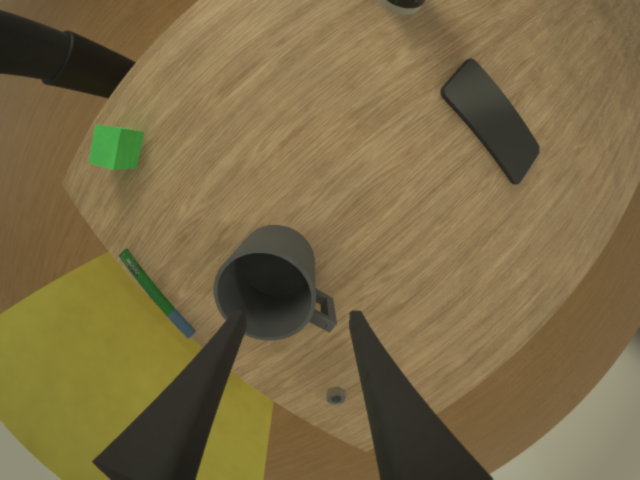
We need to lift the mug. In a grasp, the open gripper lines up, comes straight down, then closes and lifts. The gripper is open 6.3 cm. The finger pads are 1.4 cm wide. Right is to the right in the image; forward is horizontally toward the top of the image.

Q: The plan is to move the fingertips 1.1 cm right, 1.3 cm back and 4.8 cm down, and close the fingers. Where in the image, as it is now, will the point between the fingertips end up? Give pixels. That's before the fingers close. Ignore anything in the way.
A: (315, 301)

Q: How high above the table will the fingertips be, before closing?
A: 8.9 cm

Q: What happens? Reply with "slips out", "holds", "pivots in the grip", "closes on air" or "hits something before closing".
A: closes on air
